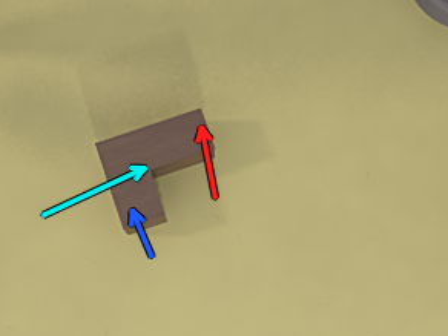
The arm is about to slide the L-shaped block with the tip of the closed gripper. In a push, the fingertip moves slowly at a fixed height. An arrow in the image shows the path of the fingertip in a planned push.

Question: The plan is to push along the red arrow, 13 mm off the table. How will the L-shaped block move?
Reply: It slides, and turns counterclockwise by about 30° (seen from above).
